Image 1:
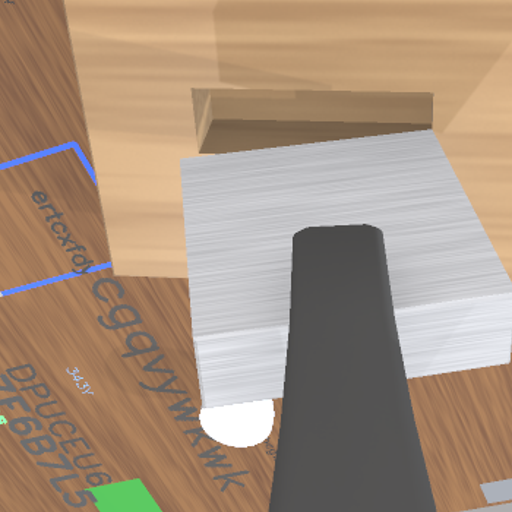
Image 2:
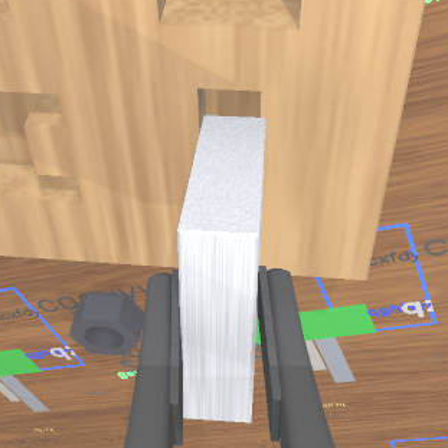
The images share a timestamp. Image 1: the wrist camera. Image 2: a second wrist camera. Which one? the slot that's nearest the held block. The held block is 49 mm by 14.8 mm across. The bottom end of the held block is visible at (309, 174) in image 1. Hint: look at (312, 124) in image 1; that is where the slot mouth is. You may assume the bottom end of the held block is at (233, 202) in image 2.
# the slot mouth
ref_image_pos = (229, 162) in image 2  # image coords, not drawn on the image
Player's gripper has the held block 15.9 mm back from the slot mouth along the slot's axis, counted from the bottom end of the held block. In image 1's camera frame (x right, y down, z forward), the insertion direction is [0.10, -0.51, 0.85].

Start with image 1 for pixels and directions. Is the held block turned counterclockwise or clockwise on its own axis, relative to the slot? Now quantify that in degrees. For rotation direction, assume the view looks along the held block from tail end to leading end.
0°

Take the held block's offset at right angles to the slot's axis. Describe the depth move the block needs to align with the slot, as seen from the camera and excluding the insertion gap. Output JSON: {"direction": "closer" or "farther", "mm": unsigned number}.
{"direction": "closer", "mm": 2.0}

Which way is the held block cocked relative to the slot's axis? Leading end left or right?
left

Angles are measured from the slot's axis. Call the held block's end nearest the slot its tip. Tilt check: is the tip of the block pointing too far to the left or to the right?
left

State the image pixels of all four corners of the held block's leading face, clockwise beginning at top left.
(182, 159), (428, 130), (427, 188), (190, 218)

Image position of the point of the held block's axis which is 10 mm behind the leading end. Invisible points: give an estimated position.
(317, 203)

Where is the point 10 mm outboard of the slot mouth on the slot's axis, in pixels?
(306, 148)

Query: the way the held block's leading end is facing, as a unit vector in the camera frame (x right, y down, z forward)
[-0.17, -0.51, 0.84]

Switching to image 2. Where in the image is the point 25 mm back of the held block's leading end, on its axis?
(226, 260)

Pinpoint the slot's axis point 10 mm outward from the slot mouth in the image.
(226, 188)

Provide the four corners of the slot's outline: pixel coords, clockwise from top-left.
(197, 88), (261, 91), (257, 224), (203, 220)

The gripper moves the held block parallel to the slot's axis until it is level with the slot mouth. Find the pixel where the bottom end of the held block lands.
(238, 159)

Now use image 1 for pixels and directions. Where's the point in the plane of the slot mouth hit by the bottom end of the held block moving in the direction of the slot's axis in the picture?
(318, 133)

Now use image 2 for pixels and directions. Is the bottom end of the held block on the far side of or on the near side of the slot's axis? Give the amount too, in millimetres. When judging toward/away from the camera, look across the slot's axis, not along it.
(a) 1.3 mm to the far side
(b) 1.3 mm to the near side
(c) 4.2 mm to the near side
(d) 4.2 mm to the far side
b
